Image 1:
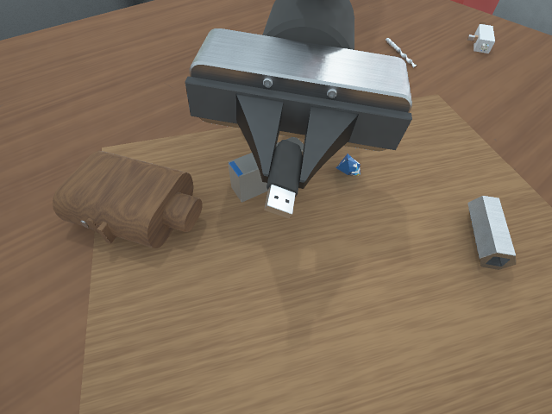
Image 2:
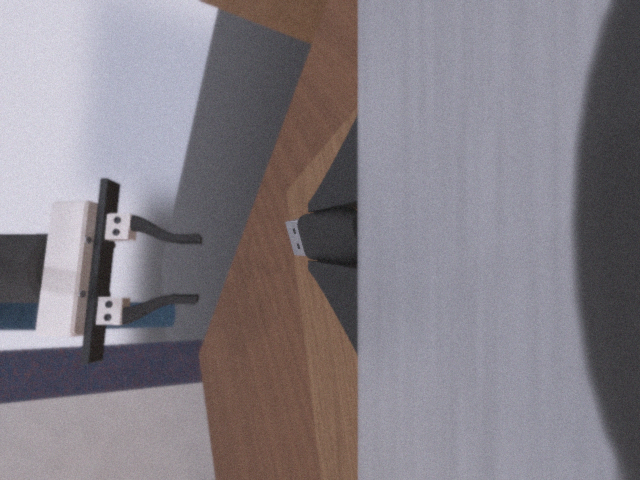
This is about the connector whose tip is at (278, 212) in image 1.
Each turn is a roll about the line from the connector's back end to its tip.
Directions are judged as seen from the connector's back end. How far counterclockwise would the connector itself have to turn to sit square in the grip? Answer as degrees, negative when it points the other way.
-16.7
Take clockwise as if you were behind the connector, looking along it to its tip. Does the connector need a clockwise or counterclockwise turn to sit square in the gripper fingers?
Clockwise
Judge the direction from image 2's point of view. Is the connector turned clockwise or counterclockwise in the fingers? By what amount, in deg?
Counterclockwise, 16.7°
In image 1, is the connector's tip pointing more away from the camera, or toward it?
Toward
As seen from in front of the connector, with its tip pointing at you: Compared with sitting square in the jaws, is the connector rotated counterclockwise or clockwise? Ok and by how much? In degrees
Clockwise, 16.7°
